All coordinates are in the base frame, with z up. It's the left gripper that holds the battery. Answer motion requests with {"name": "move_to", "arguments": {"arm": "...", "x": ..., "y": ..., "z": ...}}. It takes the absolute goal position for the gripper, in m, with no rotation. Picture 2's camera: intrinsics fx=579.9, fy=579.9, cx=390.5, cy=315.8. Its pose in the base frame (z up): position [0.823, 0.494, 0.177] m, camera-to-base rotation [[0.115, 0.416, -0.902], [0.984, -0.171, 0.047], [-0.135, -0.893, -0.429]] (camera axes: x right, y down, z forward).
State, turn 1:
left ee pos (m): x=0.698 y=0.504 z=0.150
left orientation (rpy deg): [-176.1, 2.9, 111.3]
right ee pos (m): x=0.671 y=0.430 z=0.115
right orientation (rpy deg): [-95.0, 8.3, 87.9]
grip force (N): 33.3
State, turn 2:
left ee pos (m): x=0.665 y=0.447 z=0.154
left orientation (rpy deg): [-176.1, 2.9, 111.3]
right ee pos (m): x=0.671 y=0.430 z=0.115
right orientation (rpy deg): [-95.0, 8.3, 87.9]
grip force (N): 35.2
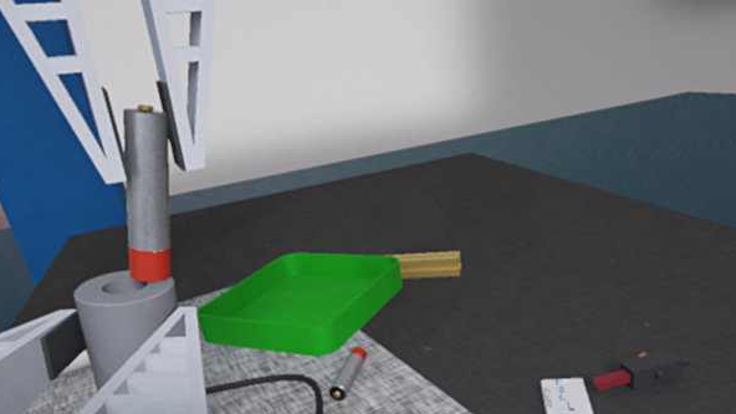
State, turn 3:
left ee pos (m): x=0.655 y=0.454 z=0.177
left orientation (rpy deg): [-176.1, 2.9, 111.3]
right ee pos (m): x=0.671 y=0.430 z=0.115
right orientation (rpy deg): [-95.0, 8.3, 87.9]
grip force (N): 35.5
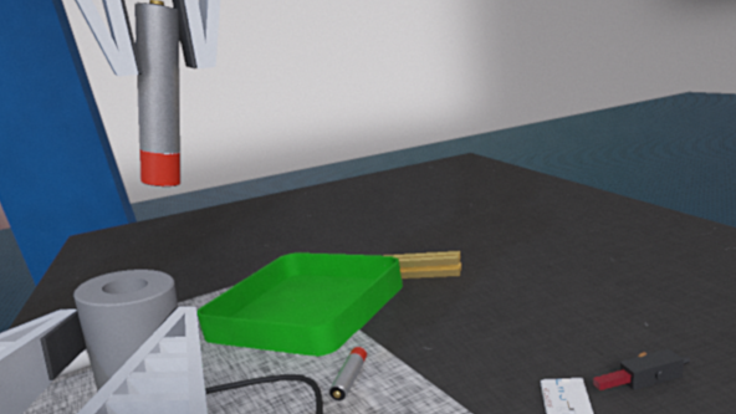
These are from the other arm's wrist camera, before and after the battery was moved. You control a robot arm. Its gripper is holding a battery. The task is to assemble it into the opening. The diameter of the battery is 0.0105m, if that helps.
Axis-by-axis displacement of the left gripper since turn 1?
x=-0.043 y=-0.050 z=0.027

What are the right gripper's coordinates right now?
x=0.671 y=0.430 z=0.115

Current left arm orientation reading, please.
[-176.1, 2.9, 111.3]

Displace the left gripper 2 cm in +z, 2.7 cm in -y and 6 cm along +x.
{"name": "move_to", "arguments": {"arm": "left", "x": 0.715, "y": 0.427, "z": 0.197}}
